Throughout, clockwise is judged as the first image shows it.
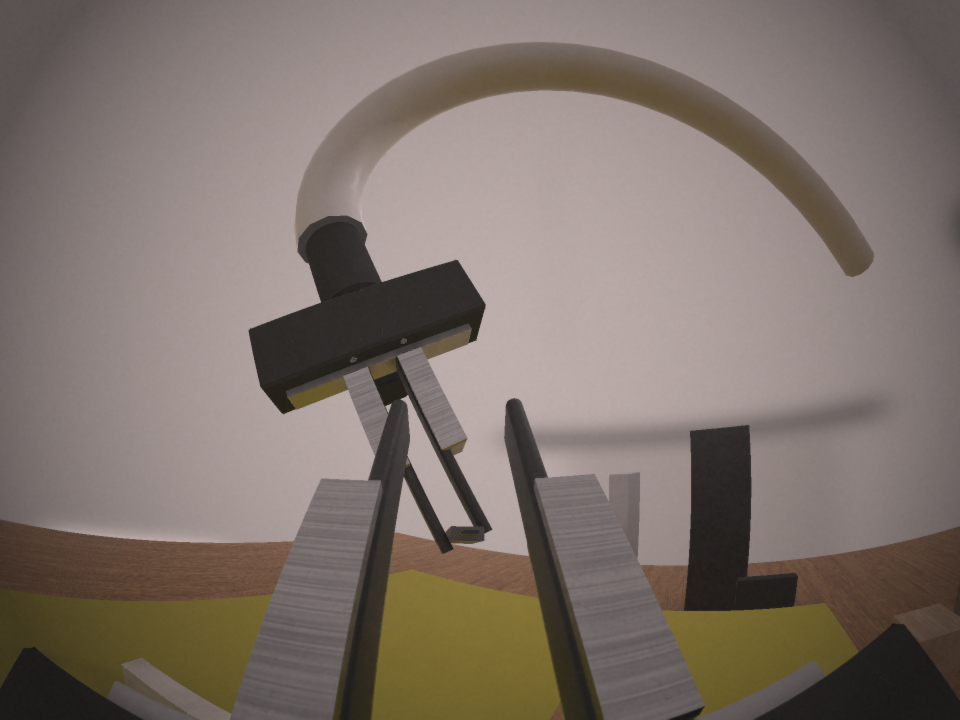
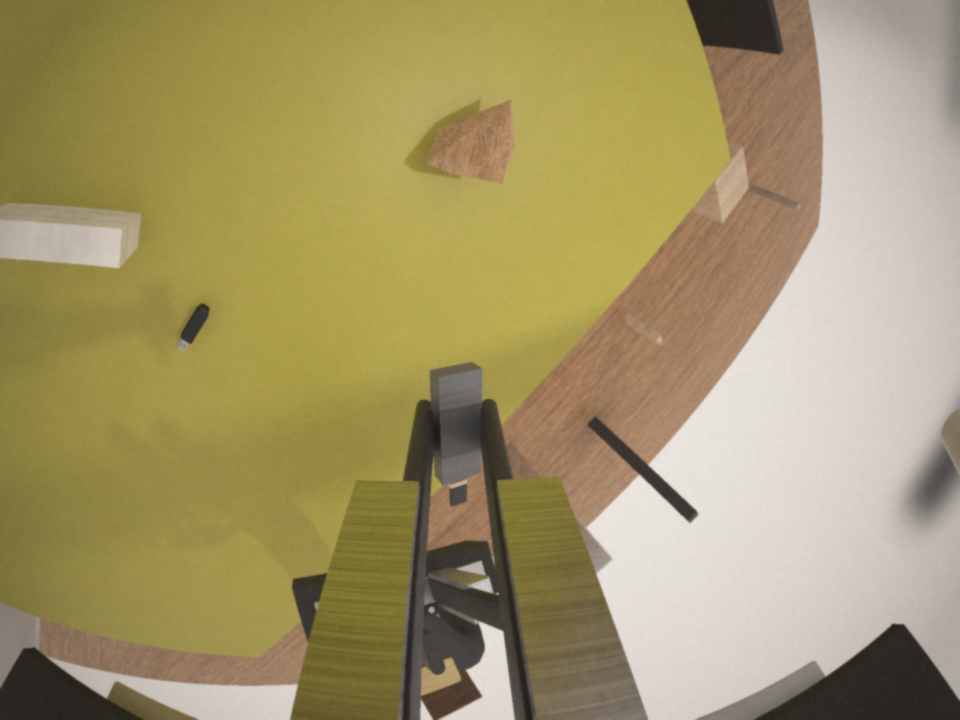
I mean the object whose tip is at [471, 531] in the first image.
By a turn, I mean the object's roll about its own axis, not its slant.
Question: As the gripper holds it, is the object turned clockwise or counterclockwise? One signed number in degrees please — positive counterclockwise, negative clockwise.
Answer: -27
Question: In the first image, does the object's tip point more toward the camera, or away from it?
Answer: toward
